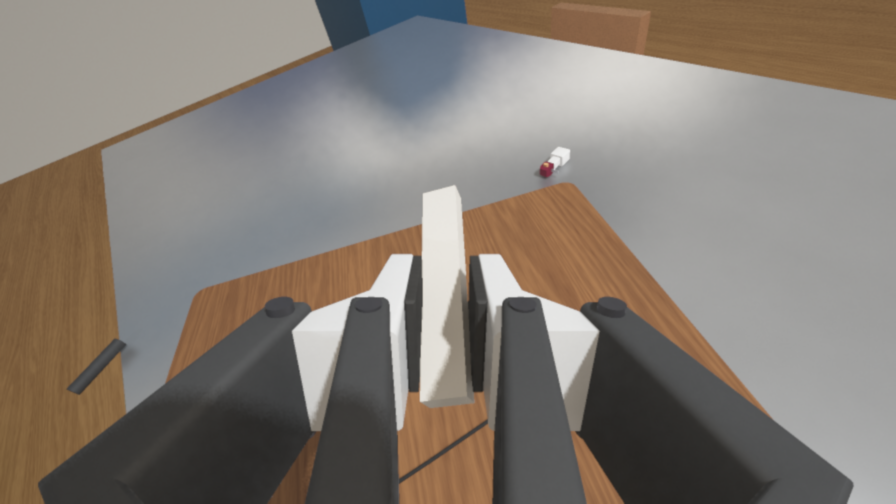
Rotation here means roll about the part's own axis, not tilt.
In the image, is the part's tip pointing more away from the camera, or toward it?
away
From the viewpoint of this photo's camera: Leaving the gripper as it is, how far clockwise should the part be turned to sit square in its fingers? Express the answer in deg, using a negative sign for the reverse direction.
+18.6
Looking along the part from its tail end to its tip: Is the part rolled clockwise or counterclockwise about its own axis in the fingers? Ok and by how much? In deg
18.6° counterclockwise
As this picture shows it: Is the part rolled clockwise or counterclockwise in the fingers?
counterclockwise
